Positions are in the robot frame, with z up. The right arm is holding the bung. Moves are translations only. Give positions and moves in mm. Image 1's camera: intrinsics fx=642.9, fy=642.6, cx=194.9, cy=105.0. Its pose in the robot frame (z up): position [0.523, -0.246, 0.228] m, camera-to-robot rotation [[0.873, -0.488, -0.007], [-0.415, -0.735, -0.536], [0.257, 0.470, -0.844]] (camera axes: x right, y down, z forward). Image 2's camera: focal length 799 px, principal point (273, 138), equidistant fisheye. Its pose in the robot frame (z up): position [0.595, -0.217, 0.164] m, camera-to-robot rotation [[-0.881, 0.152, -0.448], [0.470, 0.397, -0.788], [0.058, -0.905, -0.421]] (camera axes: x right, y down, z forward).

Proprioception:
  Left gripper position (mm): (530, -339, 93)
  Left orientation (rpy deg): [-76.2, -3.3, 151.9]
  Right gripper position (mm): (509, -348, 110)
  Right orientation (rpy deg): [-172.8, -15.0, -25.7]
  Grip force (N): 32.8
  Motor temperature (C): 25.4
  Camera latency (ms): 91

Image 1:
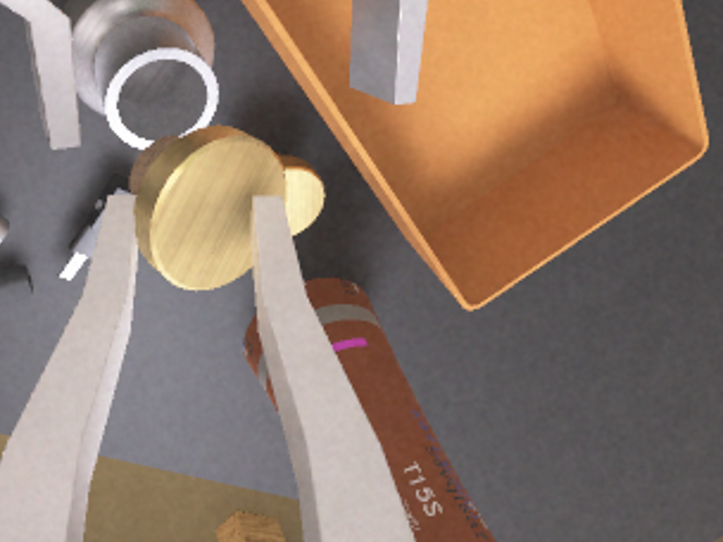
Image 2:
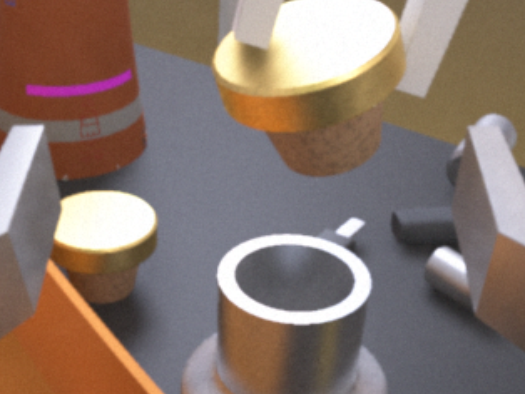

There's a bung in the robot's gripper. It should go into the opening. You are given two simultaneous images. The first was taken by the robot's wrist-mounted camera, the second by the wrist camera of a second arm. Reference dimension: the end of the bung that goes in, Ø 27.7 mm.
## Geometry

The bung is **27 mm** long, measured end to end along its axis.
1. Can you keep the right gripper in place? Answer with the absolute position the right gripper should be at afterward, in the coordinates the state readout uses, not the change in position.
(509, -348, 110)
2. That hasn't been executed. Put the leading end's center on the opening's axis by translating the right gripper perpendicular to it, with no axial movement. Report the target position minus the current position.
(7, 2, 0)
